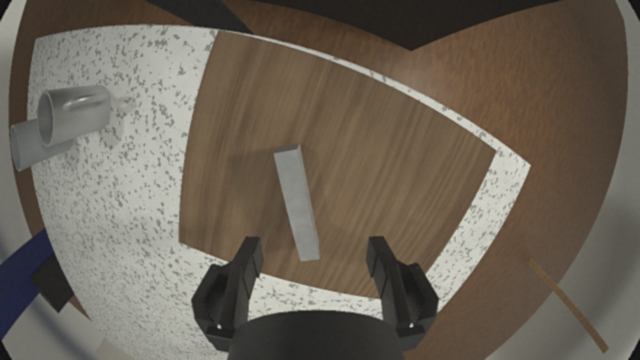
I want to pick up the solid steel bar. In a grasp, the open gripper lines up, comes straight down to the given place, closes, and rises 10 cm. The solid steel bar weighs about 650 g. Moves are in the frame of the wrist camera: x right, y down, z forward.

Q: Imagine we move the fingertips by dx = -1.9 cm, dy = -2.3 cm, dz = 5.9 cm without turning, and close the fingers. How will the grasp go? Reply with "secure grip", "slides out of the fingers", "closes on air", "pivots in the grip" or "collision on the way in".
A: secure grip

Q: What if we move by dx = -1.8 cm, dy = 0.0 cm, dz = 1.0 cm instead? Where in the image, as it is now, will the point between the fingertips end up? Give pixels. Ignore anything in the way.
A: [292, 245]

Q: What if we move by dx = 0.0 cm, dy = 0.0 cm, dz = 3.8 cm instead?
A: [315, 237]

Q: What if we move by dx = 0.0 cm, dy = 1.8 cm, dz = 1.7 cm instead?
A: [315, 263]

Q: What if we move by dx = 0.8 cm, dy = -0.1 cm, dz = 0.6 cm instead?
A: [324, 246]

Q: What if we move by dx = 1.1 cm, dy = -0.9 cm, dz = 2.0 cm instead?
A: [328, 232]

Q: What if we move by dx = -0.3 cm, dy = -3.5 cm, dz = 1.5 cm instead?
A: [310, 202]

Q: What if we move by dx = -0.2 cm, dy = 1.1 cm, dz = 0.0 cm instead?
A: [311, 263]
